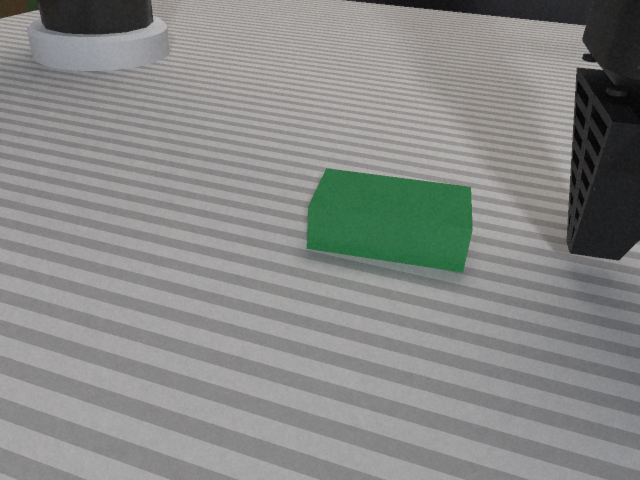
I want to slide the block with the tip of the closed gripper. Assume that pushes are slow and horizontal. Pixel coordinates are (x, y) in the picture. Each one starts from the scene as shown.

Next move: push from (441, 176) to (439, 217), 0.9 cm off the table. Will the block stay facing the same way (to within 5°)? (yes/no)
no

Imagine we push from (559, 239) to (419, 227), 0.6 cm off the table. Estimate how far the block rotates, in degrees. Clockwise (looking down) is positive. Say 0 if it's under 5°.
0

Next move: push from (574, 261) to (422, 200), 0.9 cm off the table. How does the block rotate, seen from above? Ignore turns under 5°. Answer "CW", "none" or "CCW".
CCW

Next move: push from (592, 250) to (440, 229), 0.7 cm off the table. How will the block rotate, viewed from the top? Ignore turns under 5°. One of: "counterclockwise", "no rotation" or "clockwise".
no rotation

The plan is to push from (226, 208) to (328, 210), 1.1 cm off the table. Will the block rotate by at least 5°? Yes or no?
No

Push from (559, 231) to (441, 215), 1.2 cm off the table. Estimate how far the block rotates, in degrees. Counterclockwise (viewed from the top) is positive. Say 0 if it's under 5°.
0

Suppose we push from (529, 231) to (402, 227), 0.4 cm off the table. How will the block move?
It slides along with almost no turn.

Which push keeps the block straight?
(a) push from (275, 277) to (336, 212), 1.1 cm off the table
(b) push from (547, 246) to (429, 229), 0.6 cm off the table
(b)

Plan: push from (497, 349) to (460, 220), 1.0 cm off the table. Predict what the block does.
It slides, and turns counterclockwise by about 35° (seen from above).
